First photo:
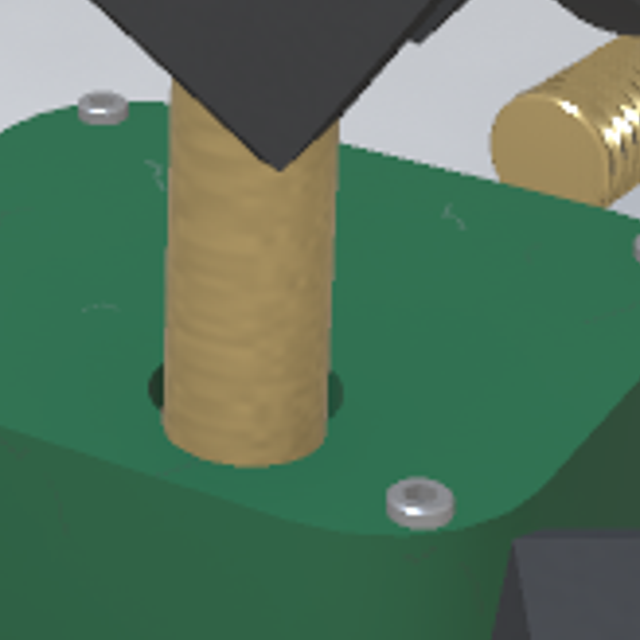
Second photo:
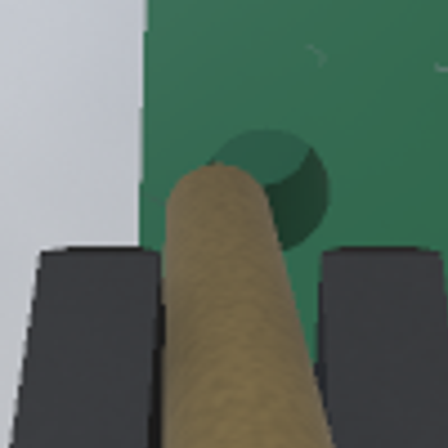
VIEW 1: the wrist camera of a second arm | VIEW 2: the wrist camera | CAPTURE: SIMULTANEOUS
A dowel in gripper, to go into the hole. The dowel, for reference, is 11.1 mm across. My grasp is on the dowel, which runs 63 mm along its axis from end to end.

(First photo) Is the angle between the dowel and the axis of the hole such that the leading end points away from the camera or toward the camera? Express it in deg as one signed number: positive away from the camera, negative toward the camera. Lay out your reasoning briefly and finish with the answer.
Leading end at [244, 425]
10 mm back along its center line: [248, 292]
If it were straight, that would be at [245, 295]
The difference has a component of 2.7 px away from the camera
At about 7.02 px/mm, that's 2.7 / 7.02 = 0.4 mm
Its rear end leans asin(0.4 / 10) = 2° that way, so its leading end points toward the camera
So: -2
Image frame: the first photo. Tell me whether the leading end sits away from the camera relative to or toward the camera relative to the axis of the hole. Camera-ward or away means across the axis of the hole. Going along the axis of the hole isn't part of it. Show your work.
The first photo: leading end at [244, 425], hole at [245, 389]
The second photo: leading end at [217, 215], hole at [265, 191]
Let g be the gap along the axis, d the offset away from the first photo's camera, and s the offset to the right in the first photo
s ≈ -0.1 mm
In the first photo it looks -2.5 mm out along the axis: 0.87 g + 0.49 d = -2.5
In the second photo it looks -5.3 mm across the axis (right is positive): 0.94 d + 0.33 s = -5.3
Solving: g = 0.3 mm, d = -5.6 mm
So: toward
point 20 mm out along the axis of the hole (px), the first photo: [249, 129]
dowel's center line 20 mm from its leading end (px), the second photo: [226, 283]
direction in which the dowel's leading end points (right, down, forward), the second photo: [-0.07, -0.10, 0.99]
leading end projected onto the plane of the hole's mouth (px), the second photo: [217, 214]
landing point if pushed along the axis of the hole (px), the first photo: [244, 430]
